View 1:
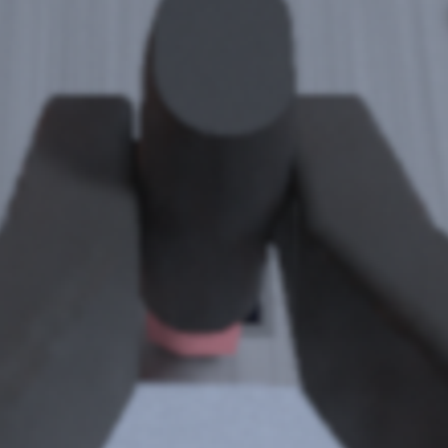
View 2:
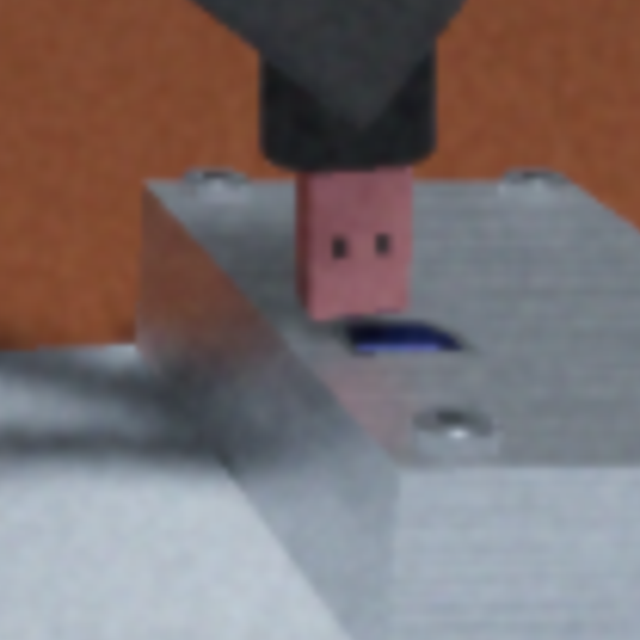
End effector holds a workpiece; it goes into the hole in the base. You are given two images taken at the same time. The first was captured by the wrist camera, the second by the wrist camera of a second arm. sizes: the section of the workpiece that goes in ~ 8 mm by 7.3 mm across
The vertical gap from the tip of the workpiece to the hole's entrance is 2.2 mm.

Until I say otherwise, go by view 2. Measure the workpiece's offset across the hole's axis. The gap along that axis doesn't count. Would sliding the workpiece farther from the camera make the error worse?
Yes
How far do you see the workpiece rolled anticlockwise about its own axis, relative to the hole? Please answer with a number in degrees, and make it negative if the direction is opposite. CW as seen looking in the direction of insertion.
1
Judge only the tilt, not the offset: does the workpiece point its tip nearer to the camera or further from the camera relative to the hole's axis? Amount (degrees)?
2 deg further
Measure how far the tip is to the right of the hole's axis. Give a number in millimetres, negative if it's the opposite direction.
-4
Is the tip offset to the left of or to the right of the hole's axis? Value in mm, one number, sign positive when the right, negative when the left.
-4
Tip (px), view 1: (189, 306)
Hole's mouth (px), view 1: (214, 276)
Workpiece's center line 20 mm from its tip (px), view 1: (202, 208)
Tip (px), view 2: (348, 303)
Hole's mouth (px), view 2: (399, 337)
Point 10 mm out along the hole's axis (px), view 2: (408, 214)
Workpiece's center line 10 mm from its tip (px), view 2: (347, 181)
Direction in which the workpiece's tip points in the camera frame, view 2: [0.03, 0.96, 0.28]
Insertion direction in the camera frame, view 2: [-0.04, 0.97, 0.25]
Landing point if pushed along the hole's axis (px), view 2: (346, 330)
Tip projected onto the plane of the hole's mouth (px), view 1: (189, 317)
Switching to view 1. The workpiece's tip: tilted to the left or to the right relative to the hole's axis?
Left
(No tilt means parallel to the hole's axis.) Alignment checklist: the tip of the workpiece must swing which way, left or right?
right
